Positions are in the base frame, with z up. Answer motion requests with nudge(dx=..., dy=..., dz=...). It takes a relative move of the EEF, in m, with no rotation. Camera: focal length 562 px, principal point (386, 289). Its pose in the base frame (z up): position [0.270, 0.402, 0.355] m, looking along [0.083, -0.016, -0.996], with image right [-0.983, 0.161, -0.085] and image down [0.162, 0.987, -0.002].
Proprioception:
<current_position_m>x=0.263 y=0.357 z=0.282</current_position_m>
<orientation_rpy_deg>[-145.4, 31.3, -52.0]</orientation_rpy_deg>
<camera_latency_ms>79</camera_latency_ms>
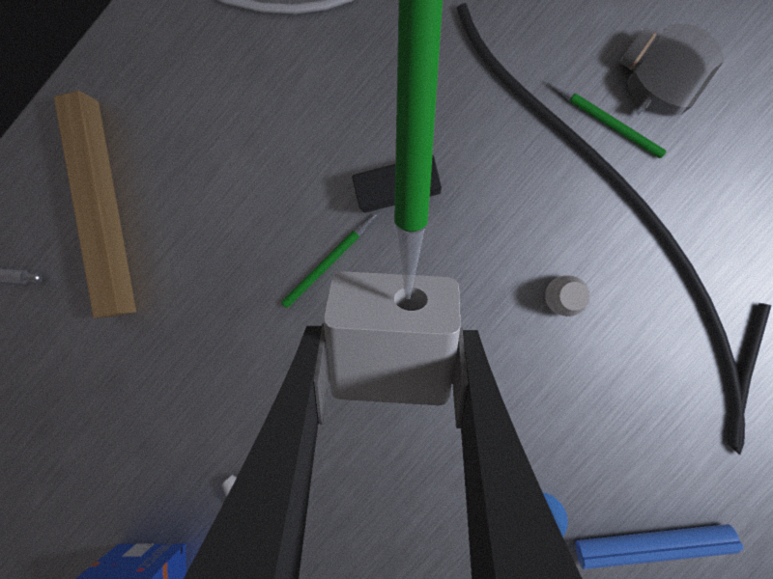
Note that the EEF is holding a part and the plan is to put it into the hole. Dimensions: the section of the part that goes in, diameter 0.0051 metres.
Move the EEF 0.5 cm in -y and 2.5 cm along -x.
nudge(dx=-0.025, dy=-0.005, dz=0.000)

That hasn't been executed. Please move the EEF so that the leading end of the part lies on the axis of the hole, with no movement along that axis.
nudge(dx=-0.001, dy=-0.001, dz=-0.001)

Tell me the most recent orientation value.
[-145.4, 31.3, -52.0]
